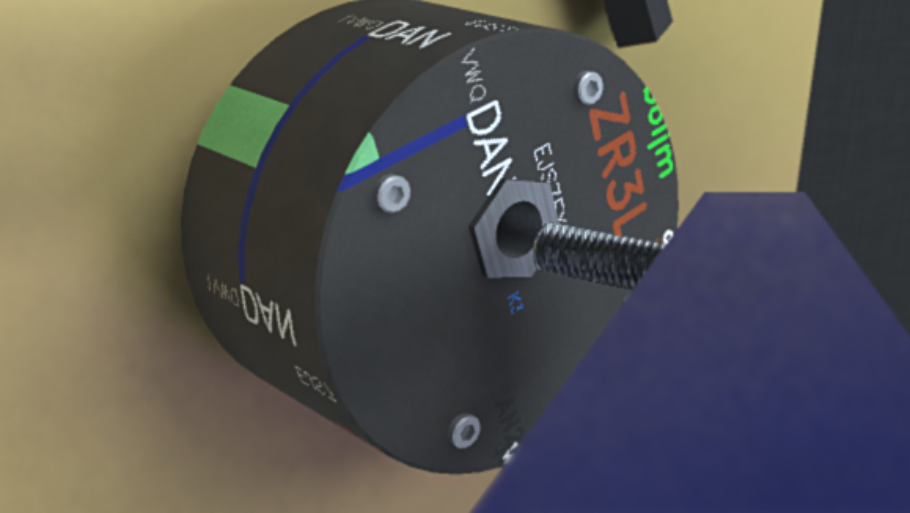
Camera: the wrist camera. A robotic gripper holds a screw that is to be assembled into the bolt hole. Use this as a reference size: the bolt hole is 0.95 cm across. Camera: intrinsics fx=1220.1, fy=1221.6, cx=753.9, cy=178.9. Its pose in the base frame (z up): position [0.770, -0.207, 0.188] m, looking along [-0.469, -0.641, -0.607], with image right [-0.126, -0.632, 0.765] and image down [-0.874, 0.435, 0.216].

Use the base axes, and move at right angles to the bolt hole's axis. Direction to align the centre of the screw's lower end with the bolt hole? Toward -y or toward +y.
-y
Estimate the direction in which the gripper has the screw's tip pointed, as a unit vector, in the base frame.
[0.10, 0.30, -0.95]
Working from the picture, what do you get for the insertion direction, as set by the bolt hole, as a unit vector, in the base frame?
[0.00, 0.00, -1.00]
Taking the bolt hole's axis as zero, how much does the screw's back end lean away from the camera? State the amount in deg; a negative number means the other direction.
+17
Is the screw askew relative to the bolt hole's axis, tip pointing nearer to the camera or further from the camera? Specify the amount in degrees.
nearer, 17°
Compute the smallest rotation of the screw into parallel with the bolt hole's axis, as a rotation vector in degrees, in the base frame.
[-18, 6, 0]
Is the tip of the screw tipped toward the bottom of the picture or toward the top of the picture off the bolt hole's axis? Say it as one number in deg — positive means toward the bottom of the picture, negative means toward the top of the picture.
+8
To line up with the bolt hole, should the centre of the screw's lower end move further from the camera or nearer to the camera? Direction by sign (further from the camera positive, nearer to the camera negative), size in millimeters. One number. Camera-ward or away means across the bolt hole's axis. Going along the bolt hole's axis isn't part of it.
+1.7
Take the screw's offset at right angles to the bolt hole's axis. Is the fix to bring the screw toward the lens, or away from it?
Away from the lens, 1.7 mm.
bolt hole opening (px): (519, 229)
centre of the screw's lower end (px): (545, 246)
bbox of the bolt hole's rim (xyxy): [495, 201, 541, 258]
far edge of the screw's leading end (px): (555, 251)
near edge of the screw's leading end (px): (533, 241)
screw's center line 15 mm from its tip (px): (631, 263)
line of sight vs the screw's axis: 61°
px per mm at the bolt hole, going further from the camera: 4.6
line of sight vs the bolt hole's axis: 43°
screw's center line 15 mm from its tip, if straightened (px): (611, 271)
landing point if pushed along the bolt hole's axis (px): (509, 233)
